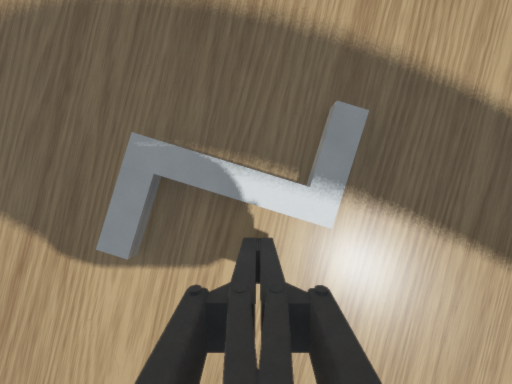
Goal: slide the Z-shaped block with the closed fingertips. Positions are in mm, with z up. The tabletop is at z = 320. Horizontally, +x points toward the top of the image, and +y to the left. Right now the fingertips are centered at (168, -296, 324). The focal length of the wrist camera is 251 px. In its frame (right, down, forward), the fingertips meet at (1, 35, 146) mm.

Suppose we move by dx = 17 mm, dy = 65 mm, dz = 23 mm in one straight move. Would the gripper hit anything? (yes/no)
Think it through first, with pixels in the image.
Path of the gripper's tip: (257, 252) to (125, 229)
Height above the table: 4 mm to 27 mm
Nothing is in the way.
Answer: no

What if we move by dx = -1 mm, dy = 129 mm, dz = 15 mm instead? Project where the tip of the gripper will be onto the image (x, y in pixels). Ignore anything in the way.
(11, 261)

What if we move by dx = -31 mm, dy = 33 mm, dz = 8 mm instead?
(197, 312)
